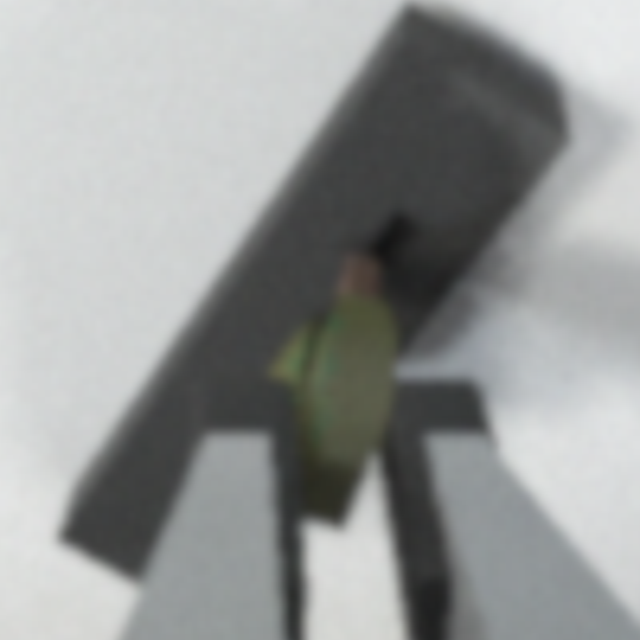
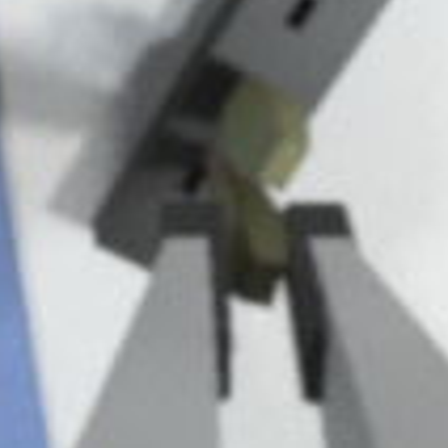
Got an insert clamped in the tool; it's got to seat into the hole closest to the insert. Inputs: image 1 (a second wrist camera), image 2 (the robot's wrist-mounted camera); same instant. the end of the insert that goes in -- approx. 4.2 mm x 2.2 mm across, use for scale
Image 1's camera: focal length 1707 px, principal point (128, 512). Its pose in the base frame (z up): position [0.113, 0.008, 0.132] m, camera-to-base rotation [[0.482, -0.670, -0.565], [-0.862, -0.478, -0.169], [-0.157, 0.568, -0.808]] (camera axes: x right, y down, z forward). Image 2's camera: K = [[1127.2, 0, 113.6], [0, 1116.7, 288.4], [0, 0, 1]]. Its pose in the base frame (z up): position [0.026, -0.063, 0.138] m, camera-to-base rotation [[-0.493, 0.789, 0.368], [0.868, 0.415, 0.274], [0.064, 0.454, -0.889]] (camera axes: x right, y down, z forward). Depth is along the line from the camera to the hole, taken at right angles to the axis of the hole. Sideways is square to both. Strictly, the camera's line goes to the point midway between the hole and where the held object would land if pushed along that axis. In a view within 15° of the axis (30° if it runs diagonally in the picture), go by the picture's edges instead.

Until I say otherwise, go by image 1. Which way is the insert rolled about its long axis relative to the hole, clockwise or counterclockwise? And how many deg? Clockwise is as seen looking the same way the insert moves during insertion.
Hard to tell from this view: somewhere between 3 degrees clockwise and 27 degrees counterclockwise. I'd look again from closer, or from another side.
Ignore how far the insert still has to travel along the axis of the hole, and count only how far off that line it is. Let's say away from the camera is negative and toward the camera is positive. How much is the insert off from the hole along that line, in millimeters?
-2.4 mm
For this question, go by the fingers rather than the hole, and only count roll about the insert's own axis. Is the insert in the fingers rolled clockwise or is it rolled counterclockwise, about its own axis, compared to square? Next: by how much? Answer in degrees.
Unclear from this view: probably between 26 degrees clockwise and 5 degrees counterclockwise. A closer look or another angle would help.
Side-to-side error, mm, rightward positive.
-2.5 mm
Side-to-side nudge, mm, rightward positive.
2.5 mm
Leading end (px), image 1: (356, 281)
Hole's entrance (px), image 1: (393, 238)
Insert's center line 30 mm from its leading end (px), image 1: (333, 493)
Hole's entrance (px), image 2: (194, 180)
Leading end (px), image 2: (218, 170)
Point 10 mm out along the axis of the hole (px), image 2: (205, 212)
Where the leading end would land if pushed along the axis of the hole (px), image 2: (215, 162)
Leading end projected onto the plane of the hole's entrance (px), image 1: (358, 264)
